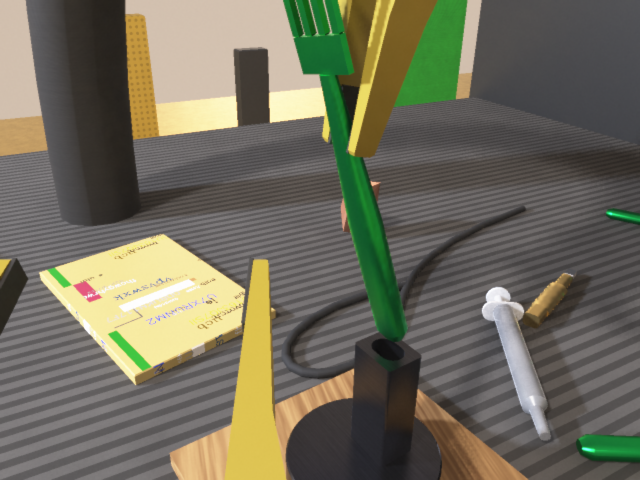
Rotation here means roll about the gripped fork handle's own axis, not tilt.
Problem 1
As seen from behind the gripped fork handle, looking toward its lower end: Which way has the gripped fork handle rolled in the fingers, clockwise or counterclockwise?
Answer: counterclockwise
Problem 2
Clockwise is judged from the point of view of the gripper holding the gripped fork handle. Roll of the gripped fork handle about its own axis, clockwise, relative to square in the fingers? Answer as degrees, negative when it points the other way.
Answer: -11
